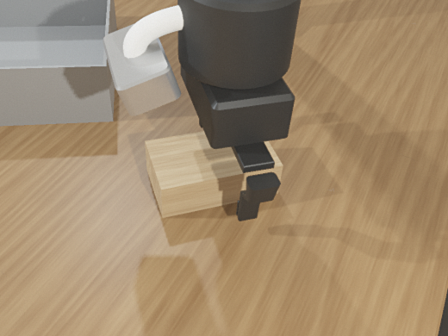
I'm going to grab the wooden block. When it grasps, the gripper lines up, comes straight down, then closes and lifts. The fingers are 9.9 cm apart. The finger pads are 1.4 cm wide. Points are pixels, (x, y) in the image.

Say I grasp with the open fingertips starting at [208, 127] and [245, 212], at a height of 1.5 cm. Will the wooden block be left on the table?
No
